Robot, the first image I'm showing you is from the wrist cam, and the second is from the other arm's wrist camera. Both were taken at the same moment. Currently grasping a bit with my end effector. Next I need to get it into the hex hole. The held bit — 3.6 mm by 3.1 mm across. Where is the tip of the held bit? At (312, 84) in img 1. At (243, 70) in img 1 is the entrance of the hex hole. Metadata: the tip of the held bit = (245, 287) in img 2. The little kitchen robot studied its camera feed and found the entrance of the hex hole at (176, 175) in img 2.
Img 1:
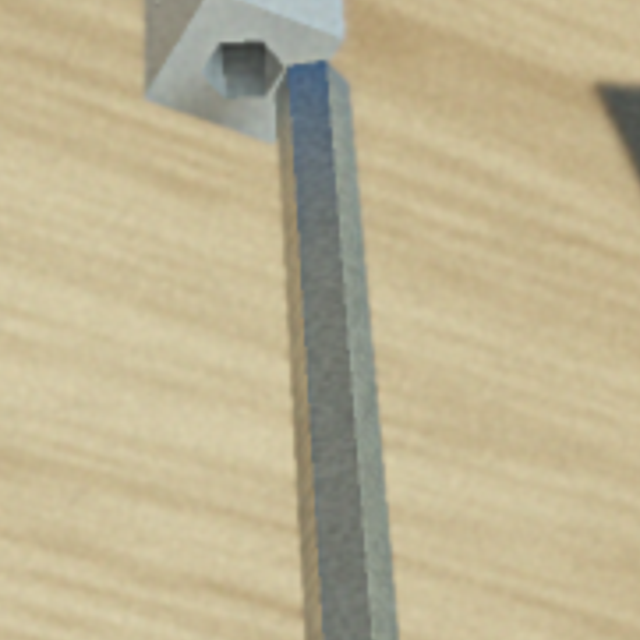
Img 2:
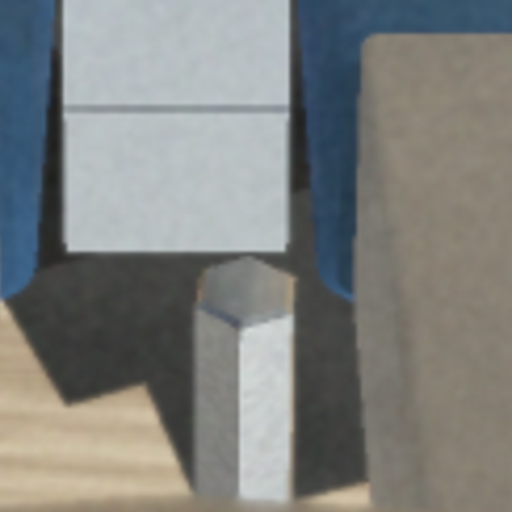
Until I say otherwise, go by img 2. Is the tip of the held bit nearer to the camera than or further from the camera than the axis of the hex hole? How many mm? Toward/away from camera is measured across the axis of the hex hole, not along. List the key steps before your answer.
Img 2: tip at (245, 287), hex hole at (176, 175)
Img 1: tip at (312, 84), hex hole at (243, 70)
Let g be the gap along the axis, d the offset away from img 2's camera, and s the offset to the right in img 2
s ≈ 2.3 mm
In img 2 it looks 3.5 mm out along the axis: 0.79 g - 0.61 d + 0.01 s = 3.5
In img 1 it looks 0.8 mm out along the axis: 0.66 g + 0.67 d + 0.34 s = 0.8
Solving: g = 2.5 mm, d = -2.4 mm
Answer: 2.4 mm nearer
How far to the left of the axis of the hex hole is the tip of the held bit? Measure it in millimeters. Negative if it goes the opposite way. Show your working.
Tip at (245, 287), hex hole at (176, 175)
Gap along the axis ≈ 2.5 mm
Pushed straight in, it lands at (246, 225)
Its miss has a component of 70.4 px to the right
Scale that way ≈ 30.1 px/mm
Offset = 70.4 / 30.1 = 2.3 mm
Answer: -2.3
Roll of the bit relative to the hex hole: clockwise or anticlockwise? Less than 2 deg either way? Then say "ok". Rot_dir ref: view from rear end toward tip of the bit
anticlockwise
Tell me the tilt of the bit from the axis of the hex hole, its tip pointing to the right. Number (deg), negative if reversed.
0
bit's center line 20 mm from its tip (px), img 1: (335, 409)
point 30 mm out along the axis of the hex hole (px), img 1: (262, 578)
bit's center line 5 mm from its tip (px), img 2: (244, 408)
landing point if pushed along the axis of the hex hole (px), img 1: (309, 49)
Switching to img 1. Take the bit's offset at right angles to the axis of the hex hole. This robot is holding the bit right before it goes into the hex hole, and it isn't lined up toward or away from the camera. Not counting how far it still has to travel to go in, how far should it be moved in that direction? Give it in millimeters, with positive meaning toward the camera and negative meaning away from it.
-1.1 mm
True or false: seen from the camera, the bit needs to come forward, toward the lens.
False
